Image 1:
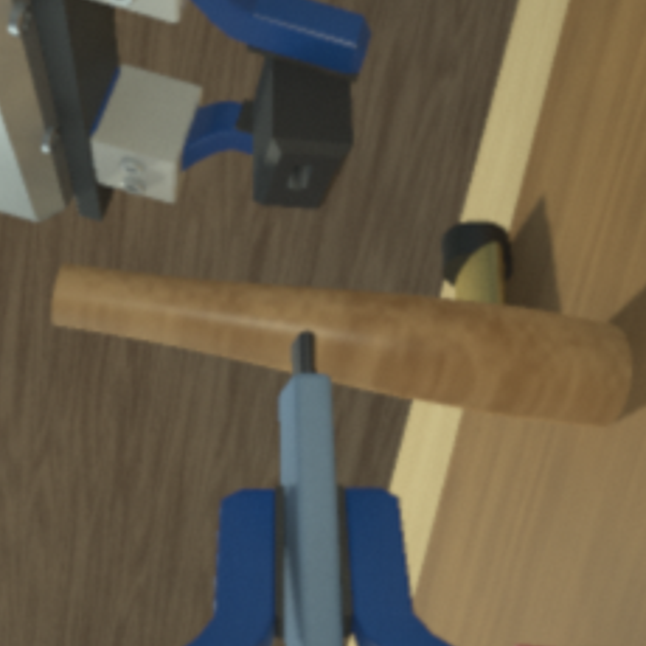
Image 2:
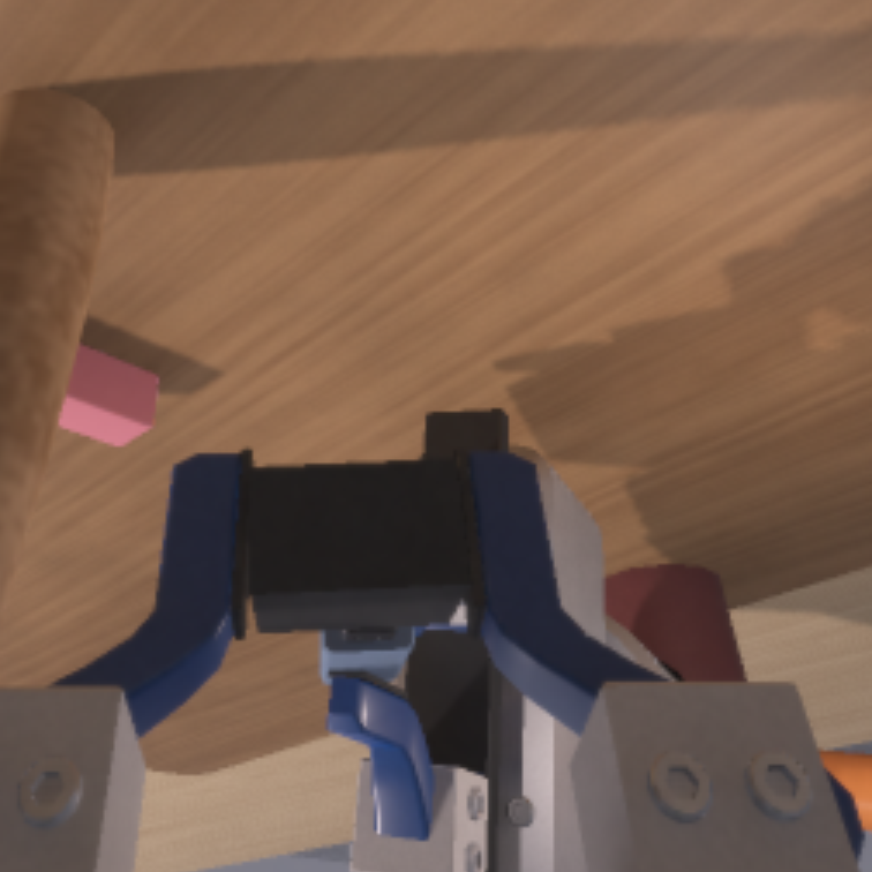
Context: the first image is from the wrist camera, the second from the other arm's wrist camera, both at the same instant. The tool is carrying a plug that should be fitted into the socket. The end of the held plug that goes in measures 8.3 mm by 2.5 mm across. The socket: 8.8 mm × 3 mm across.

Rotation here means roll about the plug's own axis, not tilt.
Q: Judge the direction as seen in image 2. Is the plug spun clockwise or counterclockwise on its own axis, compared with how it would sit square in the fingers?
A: Counterclockwise

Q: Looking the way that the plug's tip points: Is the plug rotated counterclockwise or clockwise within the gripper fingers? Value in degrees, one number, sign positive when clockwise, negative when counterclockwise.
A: +10.0

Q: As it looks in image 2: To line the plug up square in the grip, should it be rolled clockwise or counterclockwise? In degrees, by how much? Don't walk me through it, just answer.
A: 10.0° clockwise
